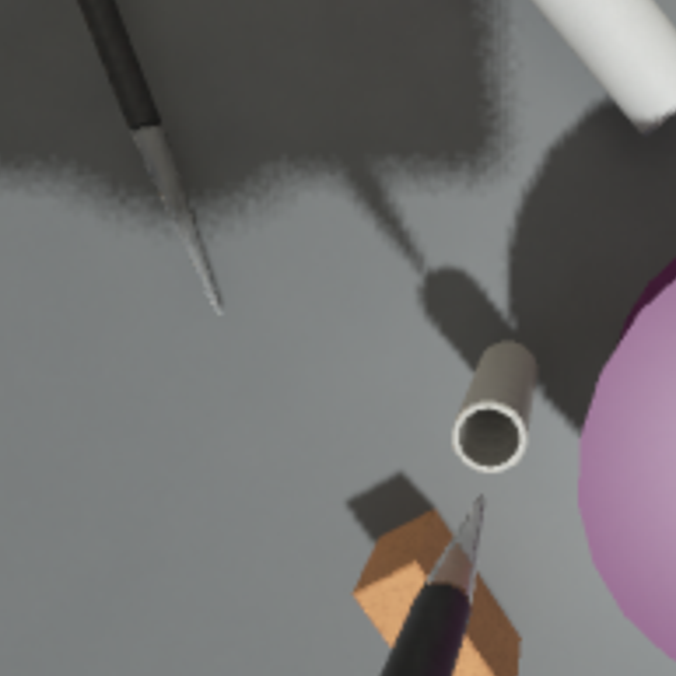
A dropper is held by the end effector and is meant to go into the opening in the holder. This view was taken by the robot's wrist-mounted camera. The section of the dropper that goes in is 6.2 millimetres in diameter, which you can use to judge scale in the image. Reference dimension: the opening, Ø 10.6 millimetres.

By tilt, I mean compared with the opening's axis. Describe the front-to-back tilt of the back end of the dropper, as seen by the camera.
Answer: Leaning toward the camera
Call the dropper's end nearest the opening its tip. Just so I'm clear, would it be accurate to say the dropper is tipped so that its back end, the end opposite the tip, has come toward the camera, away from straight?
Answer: Yes
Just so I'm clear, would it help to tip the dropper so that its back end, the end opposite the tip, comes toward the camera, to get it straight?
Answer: No
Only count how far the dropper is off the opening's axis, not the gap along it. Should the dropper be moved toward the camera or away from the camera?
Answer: toward the camera
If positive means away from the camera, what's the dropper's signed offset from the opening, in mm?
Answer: +2.2 mm
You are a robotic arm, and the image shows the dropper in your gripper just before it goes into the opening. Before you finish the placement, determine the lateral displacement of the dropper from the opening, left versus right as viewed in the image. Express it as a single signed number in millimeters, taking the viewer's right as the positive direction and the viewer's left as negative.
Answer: +1.4 mm
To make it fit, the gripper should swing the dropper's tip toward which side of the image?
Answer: Left
